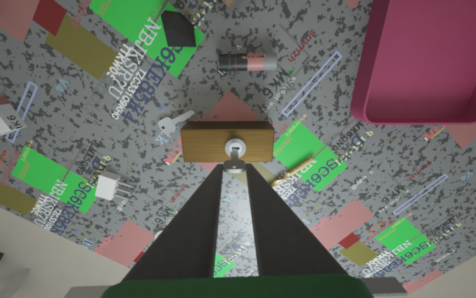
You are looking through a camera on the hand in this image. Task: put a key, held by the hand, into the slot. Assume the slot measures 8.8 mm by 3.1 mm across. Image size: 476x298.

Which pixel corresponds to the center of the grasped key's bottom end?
(234, 149)

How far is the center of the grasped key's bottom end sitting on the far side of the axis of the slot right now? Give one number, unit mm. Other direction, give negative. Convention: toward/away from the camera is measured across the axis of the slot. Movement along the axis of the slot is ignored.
-1.2

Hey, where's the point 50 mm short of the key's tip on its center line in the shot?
(234, 170)

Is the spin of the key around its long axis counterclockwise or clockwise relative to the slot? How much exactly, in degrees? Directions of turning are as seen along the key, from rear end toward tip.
Unclear from this view: somewhere between 25° clockwise and 10° counterclockwise. I'd look again from closer, or from another side.

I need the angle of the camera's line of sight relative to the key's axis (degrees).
22°

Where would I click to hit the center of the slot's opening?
(235, 148)
